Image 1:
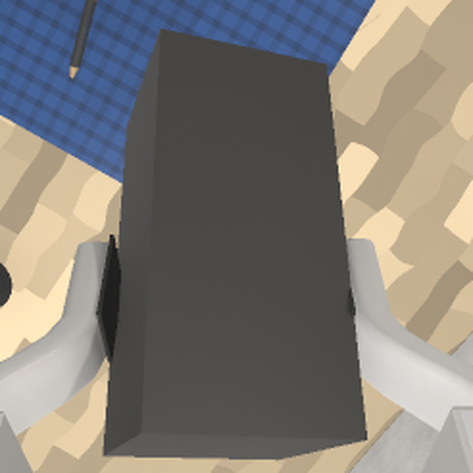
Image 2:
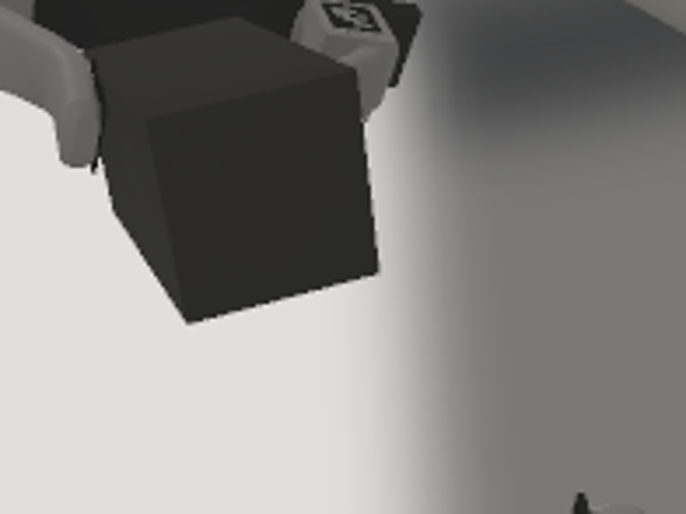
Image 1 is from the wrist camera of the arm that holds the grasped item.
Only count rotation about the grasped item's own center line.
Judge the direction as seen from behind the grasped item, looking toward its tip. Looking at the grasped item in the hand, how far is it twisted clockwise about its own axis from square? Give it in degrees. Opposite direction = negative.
19

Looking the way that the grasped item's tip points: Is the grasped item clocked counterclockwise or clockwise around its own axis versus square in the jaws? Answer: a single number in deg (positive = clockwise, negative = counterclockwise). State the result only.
19
